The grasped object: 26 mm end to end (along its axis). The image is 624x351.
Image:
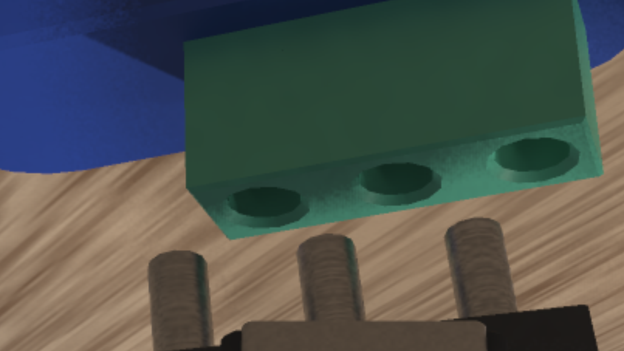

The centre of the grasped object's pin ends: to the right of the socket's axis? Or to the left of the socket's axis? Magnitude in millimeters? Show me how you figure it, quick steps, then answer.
Leading end at (325, 249), socket at (396, 184)
Gap along the axis ≈ 9.1 mm
Pushed straight in, it lands at (321, 151)
Its miss has a component of 73.1 px to the left
Scale that way ≈ 11.82 px/mm
Offset = 73.1 / 11.82 = 6.2 mm
Final answer: 6.2 mm left
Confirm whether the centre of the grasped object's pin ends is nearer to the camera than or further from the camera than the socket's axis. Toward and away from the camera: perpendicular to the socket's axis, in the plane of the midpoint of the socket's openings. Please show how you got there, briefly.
Leading end at (325, 249), socket at (396, 184)
Gap along the axis ≈ 9.1 mm
Pushed straight in, it lands at (321, 151)
Its miss has a component of 38.3 px nearer to the camera
Scale that way ≈ 5.63 px/mm
Offset = 38.3 / 5.63 = 6.8 mm
Final answer: Nearer
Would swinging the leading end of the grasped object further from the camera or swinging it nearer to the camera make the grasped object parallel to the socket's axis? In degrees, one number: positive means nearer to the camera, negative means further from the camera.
+7
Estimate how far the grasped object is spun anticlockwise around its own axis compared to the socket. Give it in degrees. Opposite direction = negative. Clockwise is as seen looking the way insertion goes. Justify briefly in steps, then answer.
Across its leading end, its midline runs from (150, 269) to (499, 230)
Matched to the socket, that would run from (162, 292) to (495, 205)
So it's rolled about 16° clockwise
Final answer: -16
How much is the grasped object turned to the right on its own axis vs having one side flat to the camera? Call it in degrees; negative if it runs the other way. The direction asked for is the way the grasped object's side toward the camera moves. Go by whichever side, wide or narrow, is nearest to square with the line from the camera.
+3
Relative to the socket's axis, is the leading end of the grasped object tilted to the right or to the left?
Left
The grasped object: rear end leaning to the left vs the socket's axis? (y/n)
No
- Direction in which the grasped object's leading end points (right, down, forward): [-0.13, -0.86, 0.50]
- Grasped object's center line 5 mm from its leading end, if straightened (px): (328, 306)
